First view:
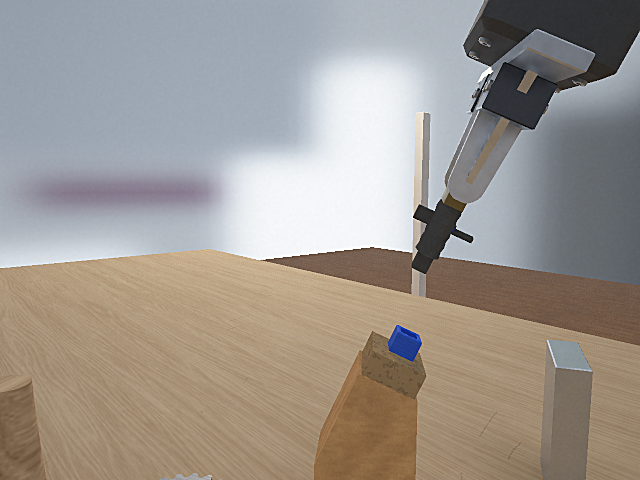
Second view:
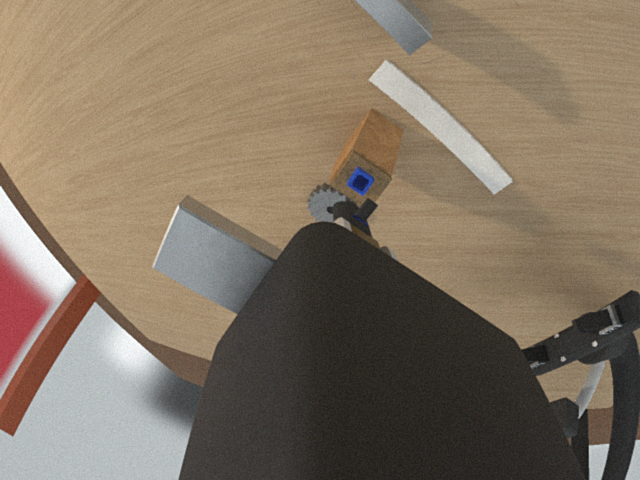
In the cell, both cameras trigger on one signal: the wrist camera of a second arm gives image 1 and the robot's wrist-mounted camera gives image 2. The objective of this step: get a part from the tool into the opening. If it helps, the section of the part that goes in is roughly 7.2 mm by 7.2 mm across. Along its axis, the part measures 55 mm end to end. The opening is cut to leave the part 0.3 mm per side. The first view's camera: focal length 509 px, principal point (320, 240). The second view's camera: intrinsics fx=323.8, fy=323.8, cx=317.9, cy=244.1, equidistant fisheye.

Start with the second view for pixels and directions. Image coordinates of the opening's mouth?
(360, 183)
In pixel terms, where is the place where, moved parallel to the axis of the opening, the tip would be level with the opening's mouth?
(348, 192)
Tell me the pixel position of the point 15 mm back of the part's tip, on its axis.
(351, 220)
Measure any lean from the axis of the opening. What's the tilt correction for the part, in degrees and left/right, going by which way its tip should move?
5° right
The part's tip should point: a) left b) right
b
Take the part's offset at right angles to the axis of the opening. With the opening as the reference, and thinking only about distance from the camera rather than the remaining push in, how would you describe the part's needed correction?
Closer to the camera
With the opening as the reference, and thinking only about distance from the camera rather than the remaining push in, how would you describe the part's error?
Further from the camera than the target
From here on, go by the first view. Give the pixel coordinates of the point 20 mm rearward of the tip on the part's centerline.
(438, 229)
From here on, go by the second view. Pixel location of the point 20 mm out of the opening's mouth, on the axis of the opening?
(361, 192)
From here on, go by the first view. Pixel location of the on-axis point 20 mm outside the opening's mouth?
(429, 293)
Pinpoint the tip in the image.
(418, 269)
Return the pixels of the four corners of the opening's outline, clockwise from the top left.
(400, 326), (416, 334), (418, 339), (401, 332)
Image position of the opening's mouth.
(409, 333)
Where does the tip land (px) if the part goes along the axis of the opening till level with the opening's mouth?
(391, 323)
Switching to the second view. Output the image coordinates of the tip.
(348, 207)
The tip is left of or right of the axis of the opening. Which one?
Left
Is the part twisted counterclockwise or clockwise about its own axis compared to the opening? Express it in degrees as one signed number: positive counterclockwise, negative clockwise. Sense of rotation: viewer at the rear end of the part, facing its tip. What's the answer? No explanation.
-2
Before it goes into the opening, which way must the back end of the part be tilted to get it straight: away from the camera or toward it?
The back end must be tilted 4° toward the camera.
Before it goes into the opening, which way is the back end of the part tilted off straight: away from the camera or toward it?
The back end is tilted 4° away from the camera.
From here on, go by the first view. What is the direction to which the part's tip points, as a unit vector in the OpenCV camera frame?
[-0.39, 0.88, 0.26]
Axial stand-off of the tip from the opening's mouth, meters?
0.0275 m
